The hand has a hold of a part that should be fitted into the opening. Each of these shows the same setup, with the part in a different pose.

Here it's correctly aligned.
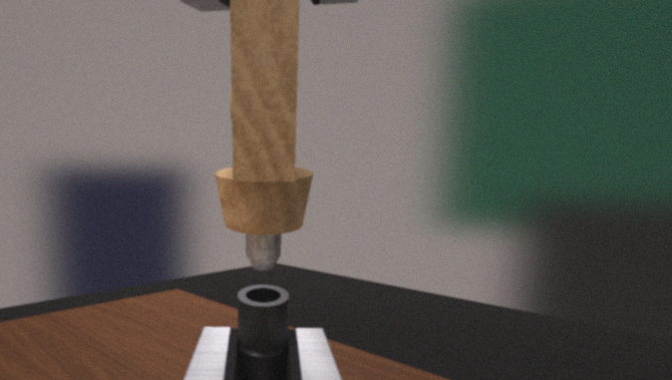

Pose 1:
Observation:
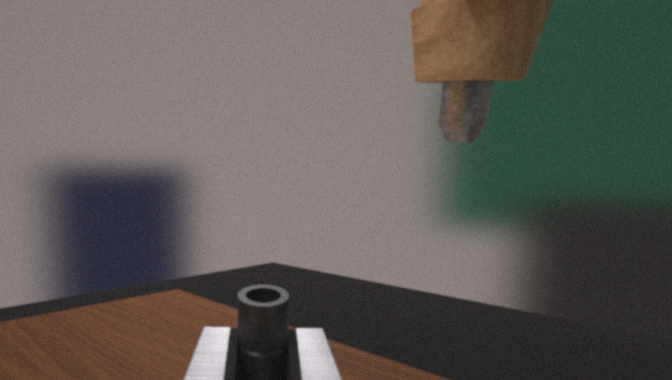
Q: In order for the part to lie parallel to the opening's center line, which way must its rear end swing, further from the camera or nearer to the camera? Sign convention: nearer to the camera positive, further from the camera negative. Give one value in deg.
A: -0.6
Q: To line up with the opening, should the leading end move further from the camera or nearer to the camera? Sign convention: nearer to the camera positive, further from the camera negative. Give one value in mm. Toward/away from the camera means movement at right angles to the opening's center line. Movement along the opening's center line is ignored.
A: -3.4
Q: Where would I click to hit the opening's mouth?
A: (263, 294)
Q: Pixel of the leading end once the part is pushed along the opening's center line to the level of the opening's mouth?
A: (435, 319)
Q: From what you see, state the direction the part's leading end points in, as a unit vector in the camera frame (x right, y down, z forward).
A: [0.01, 0.95, 0.31]
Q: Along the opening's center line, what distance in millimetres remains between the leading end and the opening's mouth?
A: 29.5 mm

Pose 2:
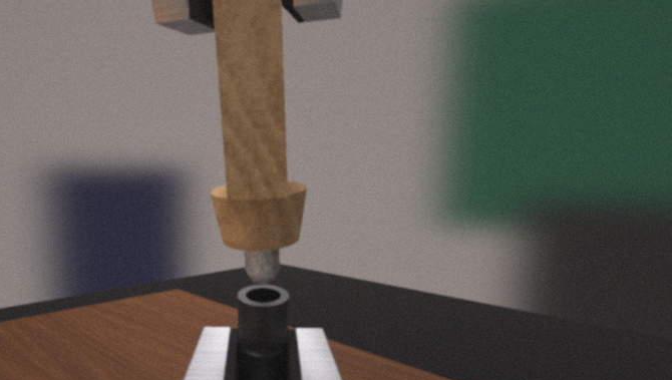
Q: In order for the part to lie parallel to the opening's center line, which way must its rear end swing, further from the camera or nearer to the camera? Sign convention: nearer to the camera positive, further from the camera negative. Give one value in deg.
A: 0.7
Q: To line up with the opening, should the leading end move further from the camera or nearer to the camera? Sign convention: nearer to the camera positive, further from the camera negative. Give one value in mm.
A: 0.0
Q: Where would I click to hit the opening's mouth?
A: (263, 294)
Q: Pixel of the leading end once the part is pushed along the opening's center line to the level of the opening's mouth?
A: (263, 295)
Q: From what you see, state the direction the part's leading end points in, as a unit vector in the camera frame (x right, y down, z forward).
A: [0.06, 0.96, 0.29]
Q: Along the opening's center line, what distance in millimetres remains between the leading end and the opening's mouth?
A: 2.8 mm

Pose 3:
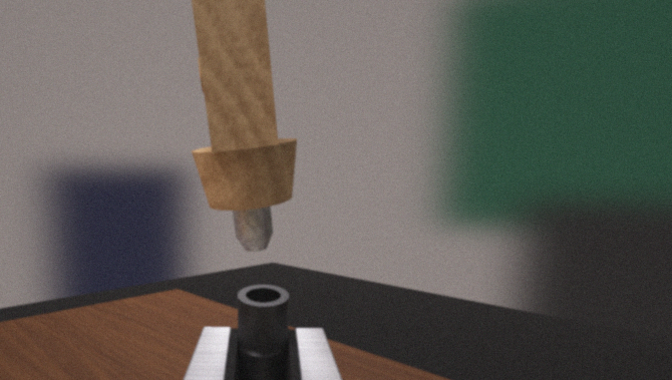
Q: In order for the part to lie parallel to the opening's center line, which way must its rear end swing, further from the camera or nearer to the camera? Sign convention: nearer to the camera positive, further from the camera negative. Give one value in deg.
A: 1.6
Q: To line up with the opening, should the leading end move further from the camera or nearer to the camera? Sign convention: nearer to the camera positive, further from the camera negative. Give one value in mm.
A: -4.6
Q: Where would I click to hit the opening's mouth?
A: (263, 294)
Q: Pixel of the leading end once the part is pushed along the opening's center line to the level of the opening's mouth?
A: (256, 305)
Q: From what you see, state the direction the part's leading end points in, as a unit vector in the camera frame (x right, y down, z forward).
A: [0.12, 0.96, 0.27]
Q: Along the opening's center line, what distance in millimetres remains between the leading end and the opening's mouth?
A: 11.0 mm

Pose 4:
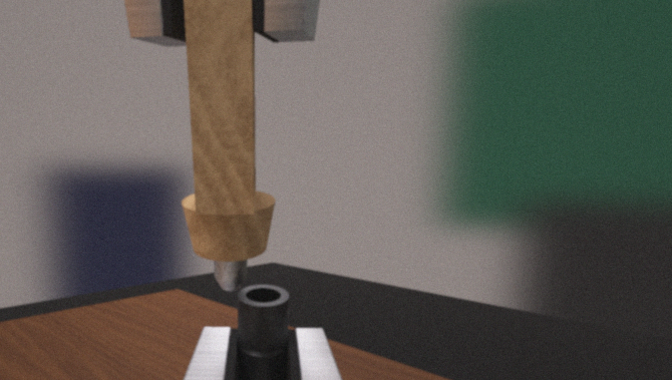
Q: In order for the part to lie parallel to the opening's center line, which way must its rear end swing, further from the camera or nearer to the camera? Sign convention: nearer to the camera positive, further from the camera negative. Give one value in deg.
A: -2.7
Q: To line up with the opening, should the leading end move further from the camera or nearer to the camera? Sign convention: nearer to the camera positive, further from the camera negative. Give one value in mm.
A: 3.5
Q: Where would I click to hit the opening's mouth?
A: (263, 294)
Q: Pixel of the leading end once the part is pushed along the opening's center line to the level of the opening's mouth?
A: (231, 287)
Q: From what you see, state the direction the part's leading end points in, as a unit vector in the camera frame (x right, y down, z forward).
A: [0.01, 0.94, 0.35]
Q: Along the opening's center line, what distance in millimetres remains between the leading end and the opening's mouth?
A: 0.2 mm

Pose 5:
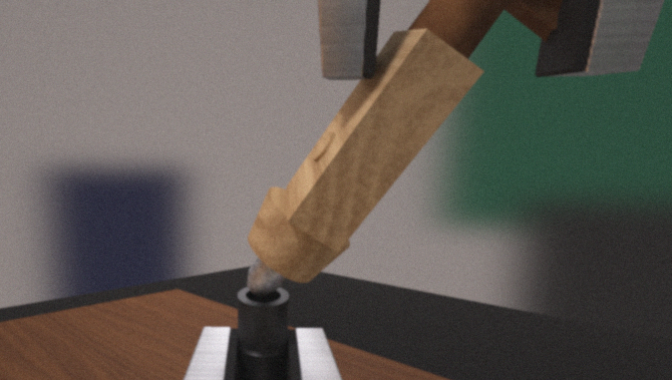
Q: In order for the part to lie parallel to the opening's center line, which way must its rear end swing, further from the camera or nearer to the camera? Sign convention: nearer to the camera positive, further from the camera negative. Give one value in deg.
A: -8.1
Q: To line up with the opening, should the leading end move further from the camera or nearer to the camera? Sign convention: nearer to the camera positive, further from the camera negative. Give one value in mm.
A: 0.0
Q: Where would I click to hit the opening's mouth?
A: (263, 294)
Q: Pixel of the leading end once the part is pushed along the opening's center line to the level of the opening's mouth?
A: (255, 295)
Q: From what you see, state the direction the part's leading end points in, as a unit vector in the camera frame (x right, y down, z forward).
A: [-0.53, 0.76, 0.38]
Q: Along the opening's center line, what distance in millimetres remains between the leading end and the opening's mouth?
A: 1.2 mm

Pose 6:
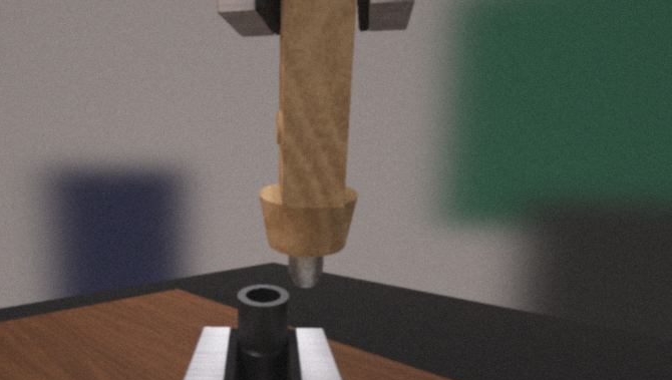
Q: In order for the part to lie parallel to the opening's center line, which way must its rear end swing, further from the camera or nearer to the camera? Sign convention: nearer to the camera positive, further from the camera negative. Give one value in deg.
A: -3.5
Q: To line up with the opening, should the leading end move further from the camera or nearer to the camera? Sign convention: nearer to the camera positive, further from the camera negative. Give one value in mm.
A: 1.0
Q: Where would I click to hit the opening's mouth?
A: (263, 294)
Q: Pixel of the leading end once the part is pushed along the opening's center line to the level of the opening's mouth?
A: (304, 294)
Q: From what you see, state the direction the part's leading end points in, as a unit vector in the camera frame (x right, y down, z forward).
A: [0.02, 0.93, 0.36]
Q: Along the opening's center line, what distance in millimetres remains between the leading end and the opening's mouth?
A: 2.2 mm

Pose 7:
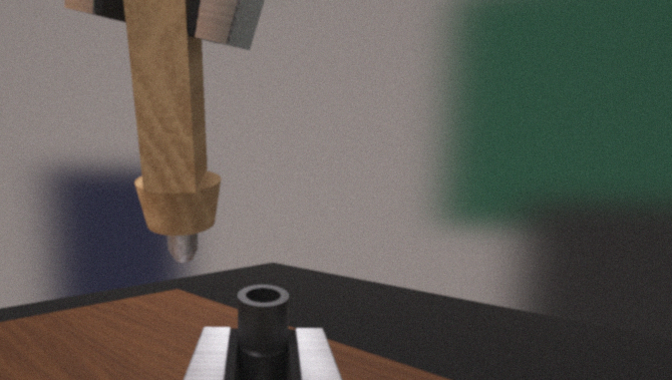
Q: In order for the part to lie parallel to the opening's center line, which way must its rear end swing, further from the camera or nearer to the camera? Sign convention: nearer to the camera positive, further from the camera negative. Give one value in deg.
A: -5.9
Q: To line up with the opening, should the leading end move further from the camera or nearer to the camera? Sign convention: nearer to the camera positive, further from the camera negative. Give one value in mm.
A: 14.2
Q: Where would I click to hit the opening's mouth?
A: (263, 294)
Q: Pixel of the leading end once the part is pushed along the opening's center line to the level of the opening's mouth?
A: (184, 270)
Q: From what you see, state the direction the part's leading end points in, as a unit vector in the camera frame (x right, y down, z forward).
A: [0.01, 0.92, 0.40]
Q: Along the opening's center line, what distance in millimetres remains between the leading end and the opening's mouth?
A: 2.7 mm
